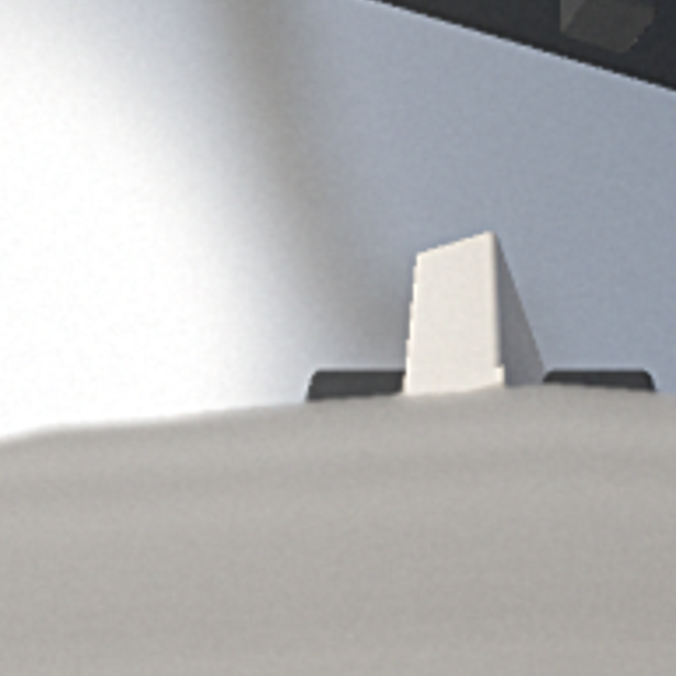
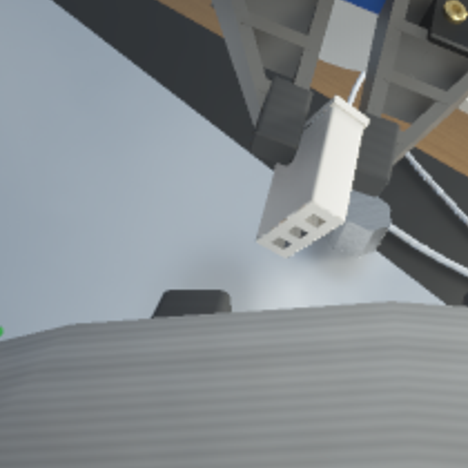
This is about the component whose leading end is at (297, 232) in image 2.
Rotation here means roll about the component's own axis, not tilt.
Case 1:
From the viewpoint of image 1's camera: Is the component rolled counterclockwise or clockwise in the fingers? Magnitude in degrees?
Counterclockwise, 19 degrees
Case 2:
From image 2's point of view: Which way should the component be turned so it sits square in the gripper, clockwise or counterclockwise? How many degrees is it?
Counterclockwise, 19 degrees
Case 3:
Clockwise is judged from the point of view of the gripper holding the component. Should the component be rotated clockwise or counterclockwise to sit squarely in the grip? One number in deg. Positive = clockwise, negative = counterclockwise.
+19
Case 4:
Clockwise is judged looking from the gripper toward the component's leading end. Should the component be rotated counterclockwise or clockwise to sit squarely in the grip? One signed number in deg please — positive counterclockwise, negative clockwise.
-19
